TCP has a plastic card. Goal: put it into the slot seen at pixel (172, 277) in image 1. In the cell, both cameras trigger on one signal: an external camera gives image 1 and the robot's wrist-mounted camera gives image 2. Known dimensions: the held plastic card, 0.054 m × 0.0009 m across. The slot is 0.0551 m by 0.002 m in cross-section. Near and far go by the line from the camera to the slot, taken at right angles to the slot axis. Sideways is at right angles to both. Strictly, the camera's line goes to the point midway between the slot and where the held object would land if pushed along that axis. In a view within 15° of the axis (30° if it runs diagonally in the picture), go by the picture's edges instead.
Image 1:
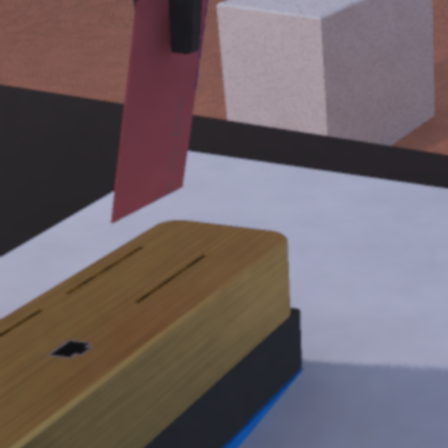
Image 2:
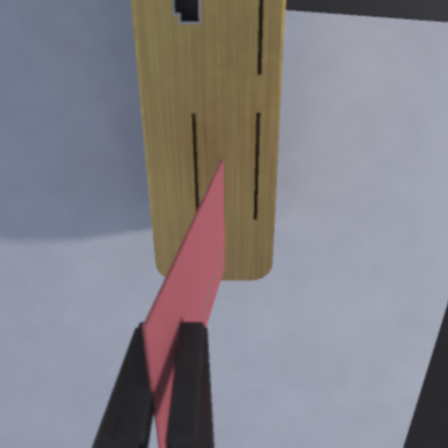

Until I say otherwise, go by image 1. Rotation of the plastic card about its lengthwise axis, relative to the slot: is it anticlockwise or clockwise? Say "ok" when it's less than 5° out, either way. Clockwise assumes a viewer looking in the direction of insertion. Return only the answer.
ok
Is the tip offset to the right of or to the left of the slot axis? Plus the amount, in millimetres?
6.7 mm left
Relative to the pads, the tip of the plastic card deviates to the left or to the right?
Left
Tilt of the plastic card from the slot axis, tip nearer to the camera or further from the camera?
Further
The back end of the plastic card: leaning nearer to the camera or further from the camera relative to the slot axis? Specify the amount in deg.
4° nearer
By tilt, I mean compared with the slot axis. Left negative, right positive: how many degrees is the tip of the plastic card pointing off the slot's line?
-10°
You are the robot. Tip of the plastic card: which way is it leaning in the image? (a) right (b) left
b
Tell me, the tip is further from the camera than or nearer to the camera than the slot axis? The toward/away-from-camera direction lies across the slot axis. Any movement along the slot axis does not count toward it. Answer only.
Further
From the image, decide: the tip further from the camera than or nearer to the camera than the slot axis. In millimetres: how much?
14.4 mm further
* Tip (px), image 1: (148, 204)
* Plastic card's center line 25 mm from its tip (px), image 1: (155, 145)
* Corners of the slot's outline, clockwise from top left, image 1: (134, 302), (202, 255), (206, 255), (139, 302)
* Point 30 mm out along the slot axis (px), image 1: (166, 206)
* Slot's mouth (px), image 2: (195, 169)
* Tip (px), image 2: (223, 216)
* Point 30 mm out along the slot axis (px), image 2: (190, 202)
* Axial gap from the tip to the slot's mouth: 26.2 mm
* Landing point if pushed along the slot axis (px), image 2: (224, 187)
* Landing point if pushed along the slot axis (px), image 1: (153, 266)
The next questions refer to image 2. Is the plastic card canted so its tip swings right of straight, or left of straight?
Right
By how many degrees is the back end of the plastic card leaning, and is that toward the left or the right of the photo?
11°, toward the left.
